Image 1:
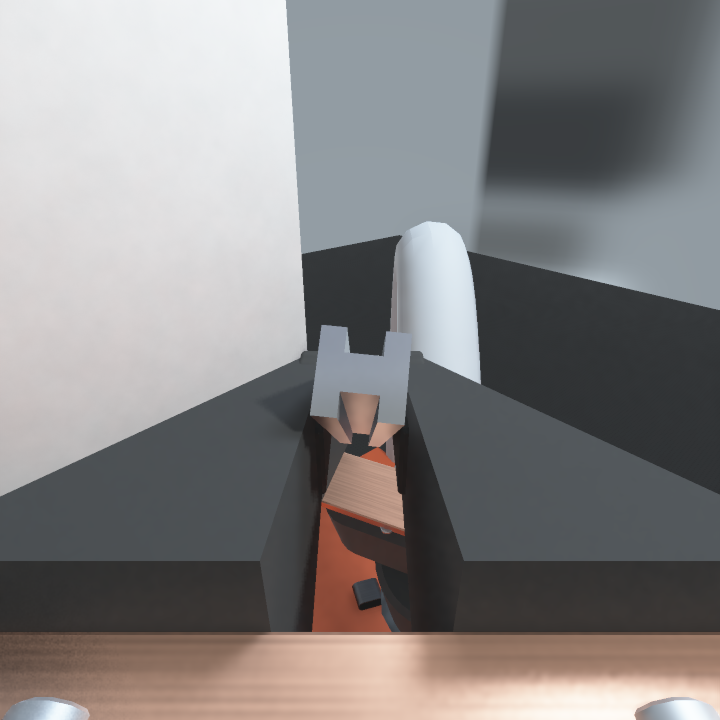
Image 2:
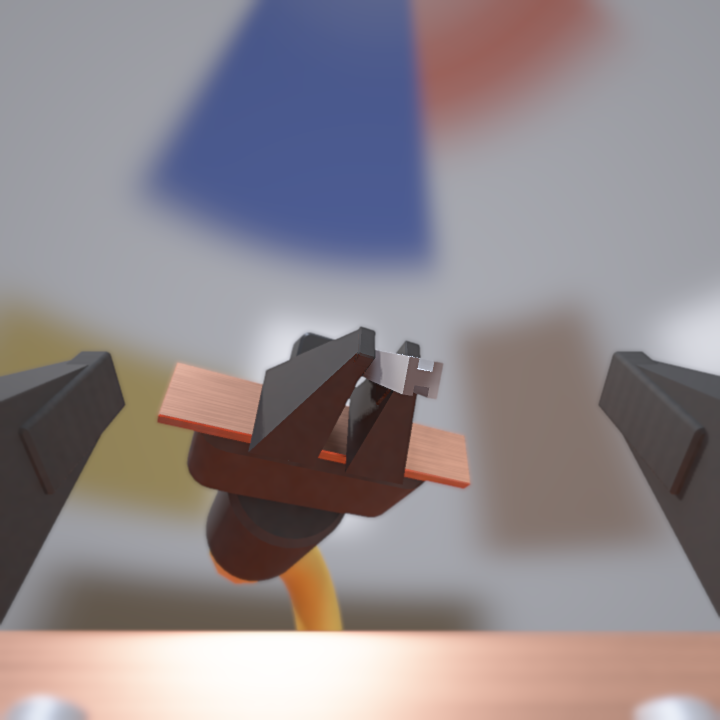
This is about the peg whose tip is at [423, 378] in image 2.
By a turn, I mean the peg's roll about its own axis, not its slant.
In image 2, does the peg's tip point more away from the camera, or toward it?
toward
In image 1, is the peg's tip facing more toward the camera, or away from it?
away
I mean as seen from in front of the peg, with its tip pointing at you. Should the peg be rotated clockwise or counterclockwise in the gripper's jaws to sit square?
clockwise
